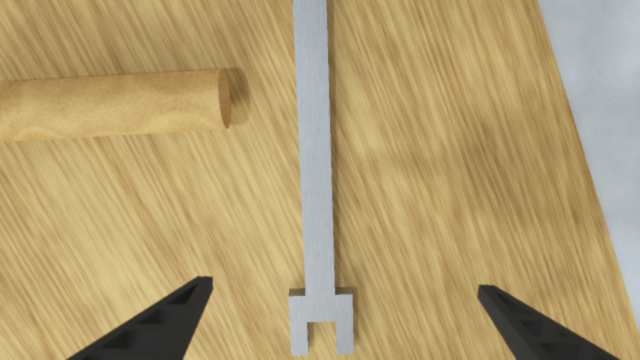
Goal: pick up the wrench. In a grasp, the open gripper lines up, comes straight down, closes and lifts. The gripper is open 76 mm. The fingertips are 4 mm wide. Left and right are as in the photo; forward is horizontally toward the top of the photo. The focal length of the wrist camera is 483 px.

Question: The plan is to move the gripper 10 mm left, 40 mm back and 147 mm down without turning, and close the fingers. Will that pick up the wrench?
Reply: Yes.

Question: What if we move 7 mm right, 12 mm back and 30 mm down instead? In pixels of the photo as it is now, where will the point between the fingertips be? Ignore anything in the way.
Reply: (361, 279)

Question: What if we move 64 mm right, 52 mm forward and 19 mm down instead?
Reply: (559, 97)
